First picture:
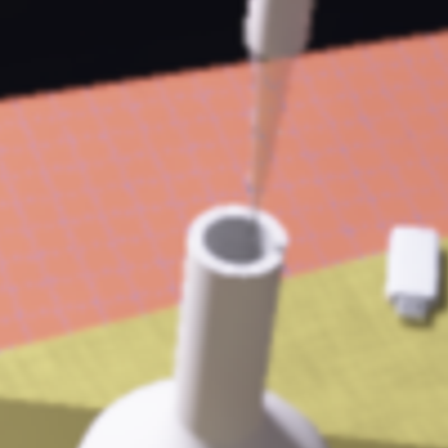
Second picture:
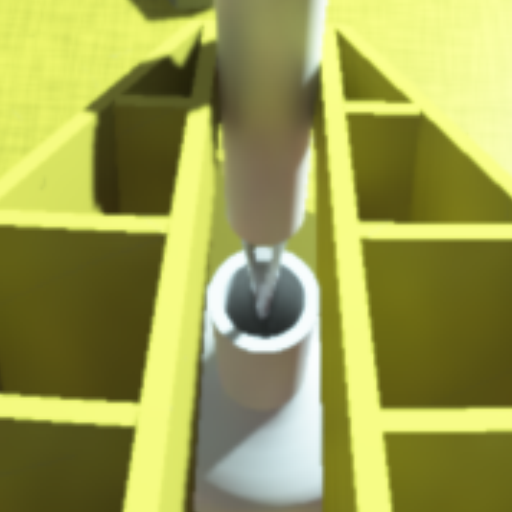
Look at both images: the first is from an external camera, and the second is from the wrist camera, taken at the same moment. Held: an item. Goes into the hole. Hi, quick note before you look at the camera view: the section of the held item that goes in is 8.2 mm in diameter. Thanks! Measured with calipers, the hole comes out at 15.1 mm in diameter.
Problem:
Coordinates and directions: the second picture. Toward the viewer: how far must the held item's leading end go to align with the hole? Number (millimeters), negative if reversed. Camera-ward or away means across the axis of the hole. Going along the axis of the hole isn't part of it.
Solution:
-3.0
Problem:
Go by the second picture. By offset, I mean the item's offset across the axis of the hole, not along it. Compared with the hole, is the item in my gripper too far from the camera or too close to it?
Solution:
It's too close to the camera.
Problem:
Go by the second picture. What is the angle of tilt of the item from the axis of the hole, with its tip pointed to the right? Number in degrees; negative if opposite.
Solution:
0.1
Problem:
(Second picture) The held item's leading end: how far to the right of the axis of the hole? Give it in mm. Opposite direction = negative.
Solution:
-0.2
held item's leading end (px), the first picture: (251, 236)
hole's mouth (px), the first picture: (238, 240)
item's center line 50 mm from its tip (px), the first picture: (276, 42)
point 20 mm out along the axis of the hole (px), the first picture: (247, 165)
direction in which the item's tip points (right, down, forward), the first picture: [-0.06, 0.64, 0.76]
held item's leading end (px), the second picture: (262, 314)
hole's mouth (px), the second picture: (264, 298)
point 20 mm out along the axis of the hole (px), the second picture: (265, 262)
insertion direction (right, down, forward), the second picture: [-0.05, 0.54, 0.84]
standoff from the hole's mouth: 0.2 mm
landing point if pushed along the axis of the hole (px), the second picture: (262, 314)
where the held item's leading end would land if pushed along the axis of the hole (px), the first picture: (251, 237)
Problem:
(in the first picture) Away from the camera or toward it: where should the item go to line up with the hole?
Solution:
Toward it
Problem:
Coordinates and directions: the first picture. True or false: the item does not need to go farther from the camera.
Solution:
True
